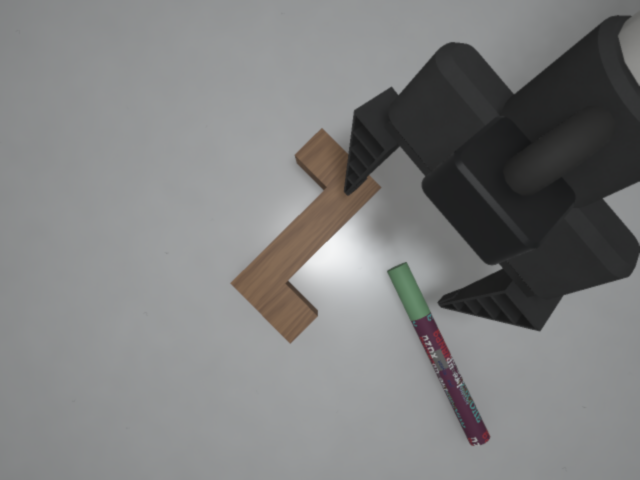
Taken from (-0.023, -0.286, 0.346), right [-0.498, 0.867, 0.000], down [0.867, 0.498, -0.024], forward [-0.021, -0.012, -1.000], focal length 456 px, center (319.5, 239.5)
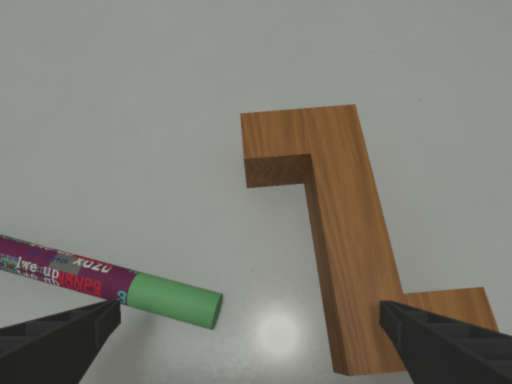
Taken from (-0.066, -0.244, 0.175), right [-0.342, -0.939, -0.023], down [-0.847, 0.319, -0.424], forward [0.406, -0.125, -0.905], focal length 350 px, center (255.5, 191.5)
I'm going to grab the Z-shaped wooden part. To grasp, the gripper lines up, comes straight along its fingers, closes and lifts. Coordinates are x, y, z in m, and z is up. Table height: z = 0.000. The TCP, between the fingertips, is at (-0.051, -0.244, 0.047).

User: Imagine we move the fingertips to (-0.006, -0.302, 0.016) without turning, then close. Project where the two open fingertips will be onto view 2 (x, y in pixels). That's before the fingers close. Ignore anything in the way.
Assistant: (241, 189) and (422, 188)

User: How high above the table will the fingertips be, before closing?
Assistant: 0.016 m

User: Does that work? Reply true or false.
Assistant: true

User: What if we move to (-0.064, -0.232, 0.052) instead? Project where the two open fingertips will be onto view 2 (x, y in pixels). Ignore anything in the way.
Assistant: (85, 364) and (372, 366)
